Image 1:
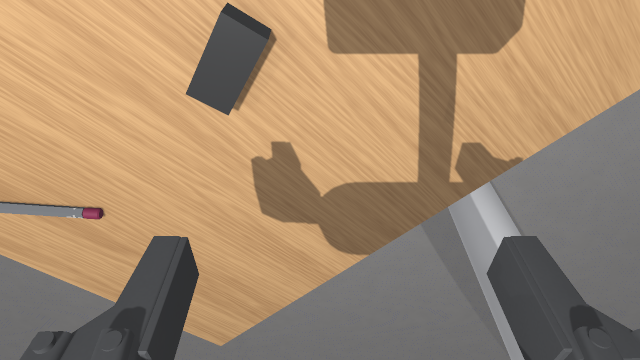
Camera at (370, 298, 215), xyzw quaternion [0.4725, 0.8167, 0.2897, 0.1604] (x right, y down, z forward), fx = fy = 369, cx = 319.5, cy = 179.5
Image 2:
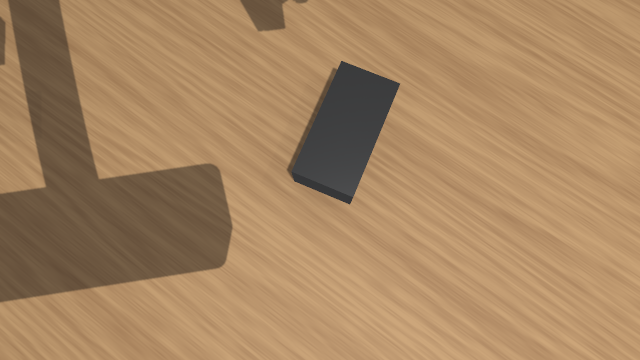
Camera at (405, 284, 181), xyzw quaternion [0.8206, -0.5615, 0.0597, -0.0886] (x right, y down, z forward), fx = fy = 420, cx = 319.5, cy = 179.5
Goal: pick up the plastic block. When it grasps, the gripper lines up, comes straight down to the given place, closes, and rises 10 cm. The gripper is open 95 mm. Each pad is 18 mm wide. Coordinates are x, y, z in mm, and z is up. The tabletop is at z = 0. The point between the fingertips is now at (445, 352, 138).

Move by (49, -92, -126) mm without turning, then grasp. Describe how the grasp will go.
A finger hits the plastic block on the way in.
